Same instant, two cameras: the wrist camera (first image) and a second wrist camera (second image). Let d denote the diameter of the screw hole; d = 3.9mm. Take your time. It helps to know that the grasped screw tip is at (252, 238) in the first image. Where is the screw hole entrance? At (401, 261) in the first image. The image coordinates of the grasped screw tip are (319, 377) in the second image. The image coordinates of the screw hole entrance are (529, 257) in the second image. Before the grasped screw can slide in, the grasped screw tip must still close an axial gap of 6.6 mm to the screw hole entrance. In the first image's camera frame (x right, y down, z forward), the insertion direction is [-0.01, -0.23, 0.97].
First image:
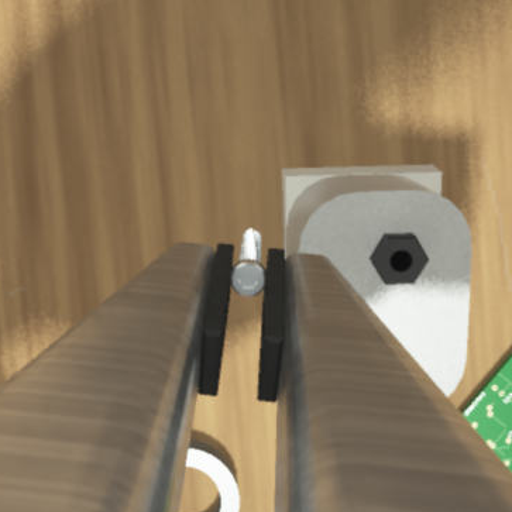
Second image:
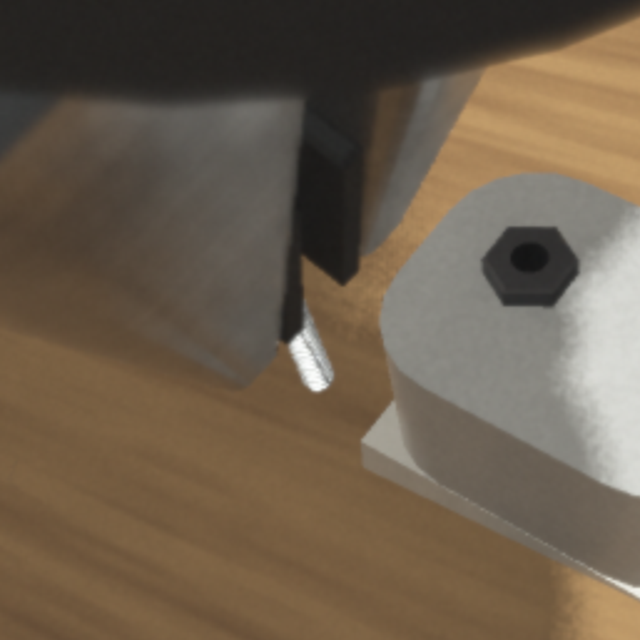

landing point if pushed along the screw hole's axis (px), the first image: (249, 229)

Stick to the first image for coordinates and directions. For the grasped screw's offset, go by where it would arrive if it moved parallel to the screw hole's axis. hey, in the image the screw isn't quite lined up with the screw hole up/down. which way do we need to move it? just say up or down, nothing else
down

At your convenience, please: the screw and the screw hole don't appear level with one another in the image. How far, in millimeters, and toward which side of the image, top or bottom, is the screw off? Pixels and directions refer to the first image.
Toward the top, 6 mm
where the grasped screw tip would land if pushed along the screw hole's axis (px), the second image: (328, 415)
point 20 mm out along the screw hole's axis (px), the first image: (435, 295)
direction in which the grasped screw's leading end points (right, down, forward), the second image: [0.20, 0.47, 0.86]

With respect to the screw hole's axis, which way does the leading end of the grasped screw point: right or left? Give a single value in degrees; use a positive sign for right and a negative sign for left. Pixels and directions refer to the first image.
5

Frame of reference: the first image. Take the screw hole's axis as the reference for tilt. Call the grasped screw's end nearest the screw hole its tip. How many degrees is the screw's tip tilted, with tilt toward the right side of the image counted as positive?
5°
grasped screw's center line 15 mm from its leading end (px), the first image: (249, 260)
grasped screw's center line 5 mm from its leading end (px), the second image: (307, 350)
